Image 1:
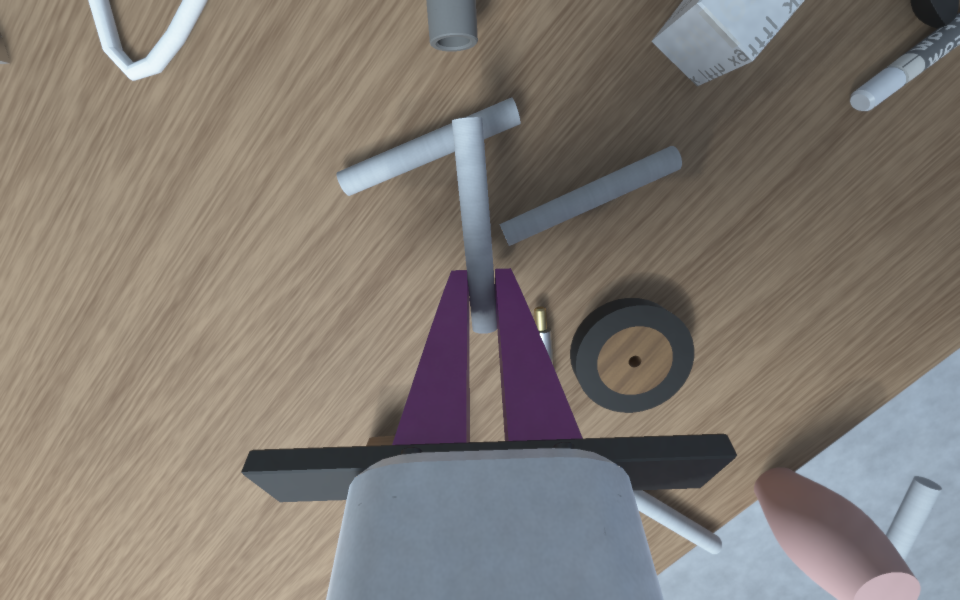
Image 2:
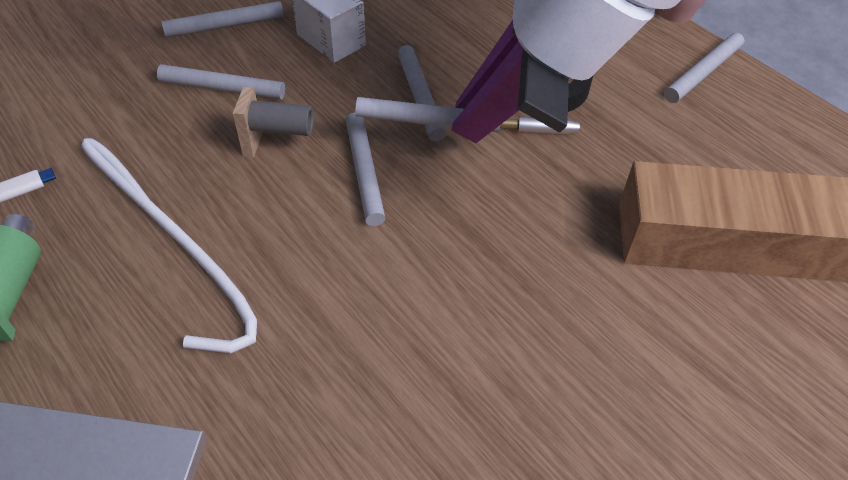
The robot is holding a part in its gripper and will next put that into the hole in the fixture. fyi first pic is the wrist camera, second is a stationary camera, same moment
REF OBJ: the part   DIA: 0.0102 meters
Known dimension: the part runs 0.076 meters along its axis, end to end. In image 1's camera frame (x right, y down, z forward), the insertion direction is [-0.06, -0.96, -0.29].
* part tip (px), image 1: x=467, y=119
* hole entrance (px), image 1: x=453, y=43
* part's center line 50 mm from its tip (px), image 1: x=479, y=265
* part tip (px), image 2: x=356, y=106
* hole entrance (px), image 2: x=310, y=121
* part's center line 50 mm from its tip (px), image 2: x=451, y=117
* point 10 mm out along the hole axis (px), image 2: x=328, y=122
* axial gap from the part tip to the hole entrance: 25.3 mm
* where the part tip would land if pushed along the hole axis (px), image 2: x=309, y=102
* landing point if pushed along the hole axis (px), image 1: x=461, y=30
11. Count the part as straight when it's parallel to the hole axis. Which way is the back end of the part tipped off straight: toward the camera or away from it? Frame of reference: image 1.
The back end is tipped away from the camera.
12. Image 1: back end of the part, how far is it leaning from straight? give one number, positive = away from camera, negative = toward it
+3°
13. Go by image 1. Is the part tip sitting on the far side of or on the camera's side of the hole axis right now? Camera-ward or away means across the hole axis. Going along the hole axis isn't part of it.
camera's side
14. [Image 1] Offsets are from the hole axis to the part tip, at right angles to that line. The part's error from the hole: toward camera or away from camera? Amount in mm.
Toward camera, 10.7 mm.
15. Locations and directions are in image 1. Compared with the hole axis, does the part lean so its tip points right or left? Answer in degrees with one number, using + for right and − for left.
-2
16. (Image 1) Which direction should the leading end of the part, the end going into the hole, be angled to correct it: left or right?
right
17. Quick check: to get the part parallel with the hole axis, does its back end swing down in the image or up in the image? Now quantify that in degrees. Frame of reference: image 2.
up, 1 degree
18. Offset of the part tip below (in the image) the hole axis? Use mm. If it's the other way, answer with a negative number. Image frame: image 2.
-9.8
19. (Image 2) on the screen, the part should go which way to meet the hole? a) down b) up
a
